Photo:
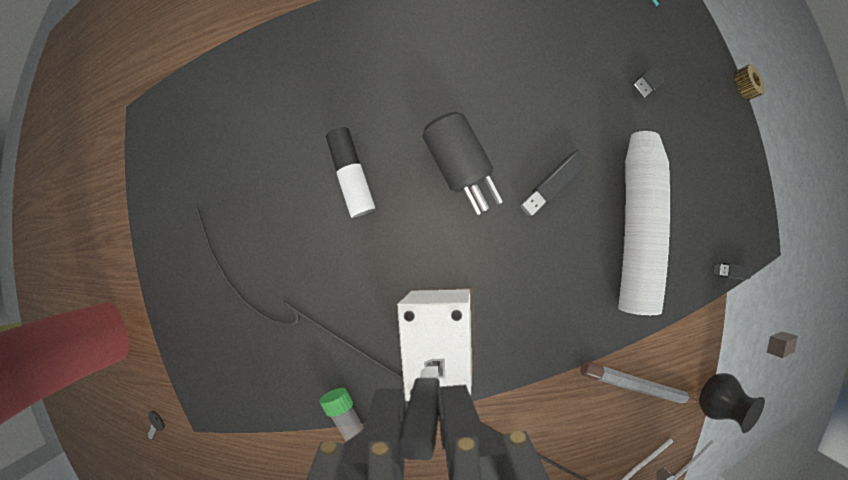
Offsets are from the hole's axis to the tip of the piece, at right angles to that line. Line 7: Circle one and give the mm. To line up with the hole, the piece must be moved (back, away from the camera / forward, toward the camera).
Back, away from the camera, 3 mm
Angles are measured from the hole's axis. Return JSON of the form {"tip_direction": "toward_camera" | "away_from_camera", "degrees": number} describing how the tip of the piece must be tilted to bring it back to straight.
{"tip_direction": "away_from_camera", "degrees": 2.8}
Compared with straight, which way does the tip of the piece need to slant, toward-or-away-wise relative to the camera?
Away from the camera
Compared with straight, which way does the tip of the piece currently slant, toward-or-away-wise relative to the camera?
Toward the camera
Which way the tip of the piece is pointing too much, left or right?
It points too much to the left.
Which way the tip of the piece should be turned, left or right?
It should be turned to the right.
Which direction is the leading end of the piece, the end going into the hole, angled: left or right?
left
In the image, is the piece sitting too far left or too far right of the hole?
Left
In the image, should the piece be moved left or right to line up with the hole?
Right
